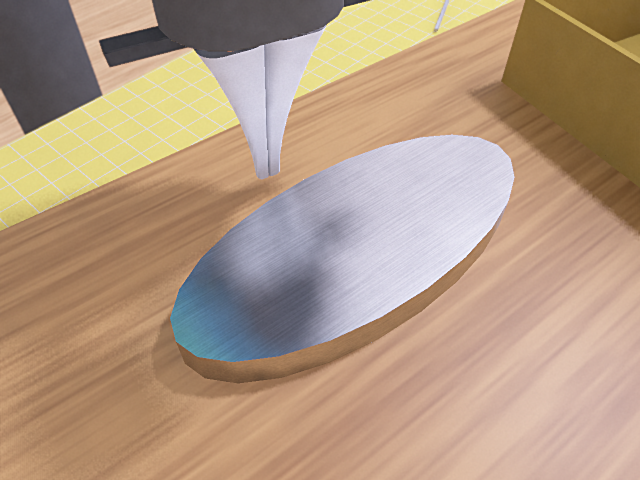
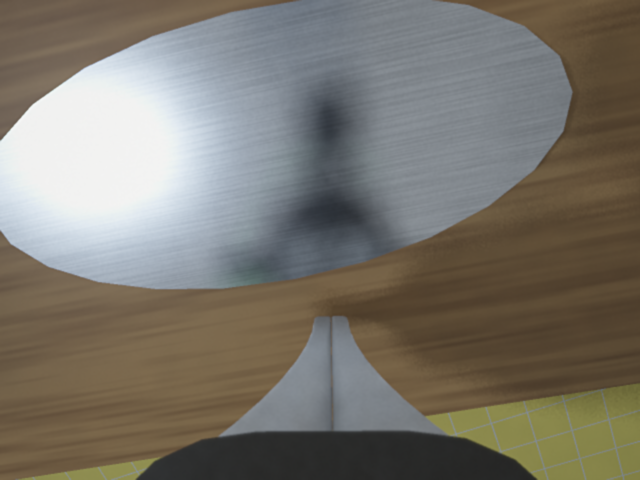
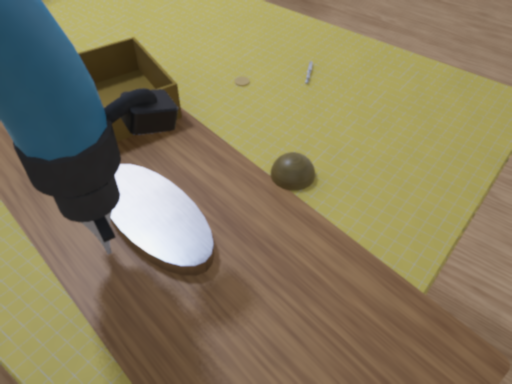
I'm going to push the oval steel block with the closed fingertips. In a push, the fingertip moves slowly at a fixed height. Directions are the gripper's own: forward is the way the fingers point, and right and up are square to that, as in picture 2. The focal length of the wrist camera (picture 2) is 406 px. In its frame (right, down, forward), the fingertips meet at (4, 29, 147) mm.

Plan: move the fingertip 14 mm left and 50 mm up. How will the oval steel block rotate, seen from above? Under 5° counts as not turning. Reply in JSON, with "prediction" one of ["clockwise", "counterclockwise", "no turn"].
{"prediction": "no turn"}
